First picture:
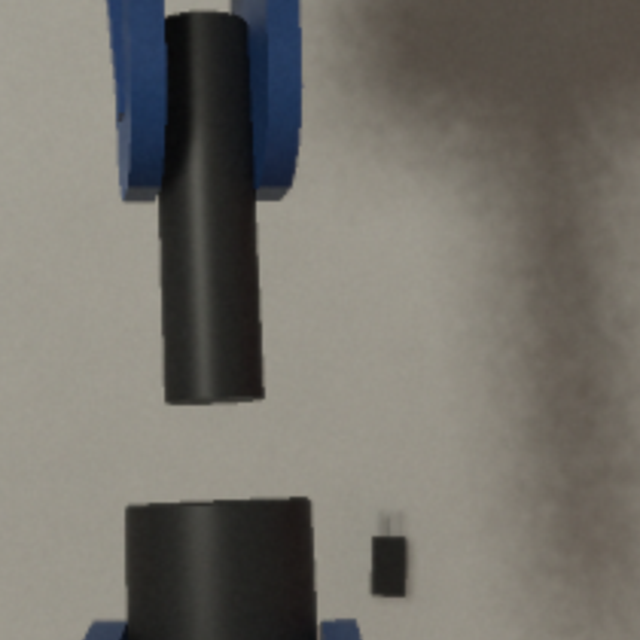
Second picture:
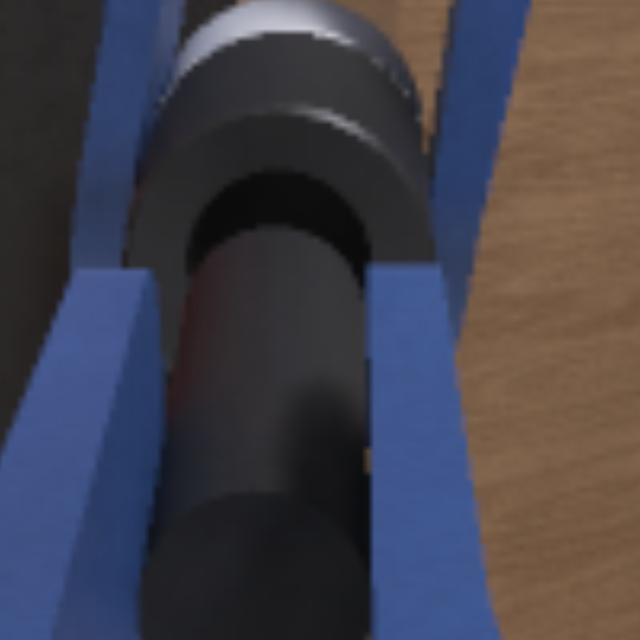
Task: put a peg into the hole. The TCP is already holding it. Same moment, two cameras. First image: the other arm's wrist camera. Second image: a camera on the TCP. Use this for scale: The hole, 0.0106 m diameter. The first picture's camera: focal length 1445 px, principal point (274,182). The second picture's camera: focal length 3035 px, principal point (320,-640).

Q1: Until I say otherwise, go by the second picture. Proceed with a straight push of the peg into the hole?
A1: Yes. It's lined up and straight, so slide it straight in.
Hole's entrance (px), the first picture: (218,500)
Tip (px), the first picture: (214,401)
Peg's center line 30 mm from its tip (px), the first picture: (203,103)
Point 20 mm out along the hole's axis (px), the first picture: (211,293)
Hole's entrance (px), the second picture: (278,262)
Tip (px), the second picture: (274,317)
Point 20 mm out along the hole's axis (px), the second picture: (268,381)
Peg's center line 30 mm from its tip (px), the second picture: (260,532)
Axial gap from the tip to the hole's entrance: 0.95 cm
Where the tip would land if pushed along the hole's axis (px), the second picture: (278,264)
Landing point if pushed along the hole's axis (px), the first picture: (217,500)
